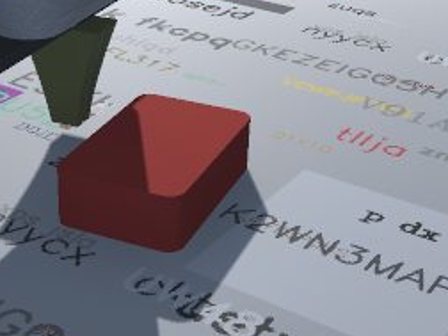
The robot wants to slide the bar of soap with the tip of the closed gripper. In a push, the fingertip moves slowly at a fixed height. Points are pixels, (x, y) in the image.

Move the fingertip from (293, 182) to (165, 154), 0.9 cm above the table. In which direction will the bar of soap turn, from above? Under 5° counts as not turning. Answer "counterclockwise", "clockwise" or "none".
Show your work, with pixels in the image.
In the image, it goes mostly left.
The center of mass is at (158, 166). Projected to the push's height, it's at (158, 172).
The push's line passes above the center of mass.
Pushing left, above the center of mass, turns it counterclockwise.
Answer: counterclockwise
